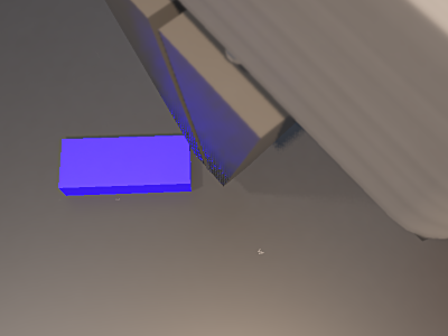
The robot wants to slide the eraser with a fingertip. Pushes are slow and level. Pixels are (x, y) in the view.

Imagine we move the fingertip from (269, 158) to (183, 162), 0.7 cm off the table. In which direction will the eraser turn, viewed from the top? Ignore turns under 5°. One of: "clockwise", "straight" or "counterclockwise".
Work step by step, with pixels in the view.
In the view, it goes mostly left.
The center of mass is at (127, 165).
The push's line passes through the center of mass.
Pushing left, through the center of mass, slides it with almost no turn.
Answer: straight
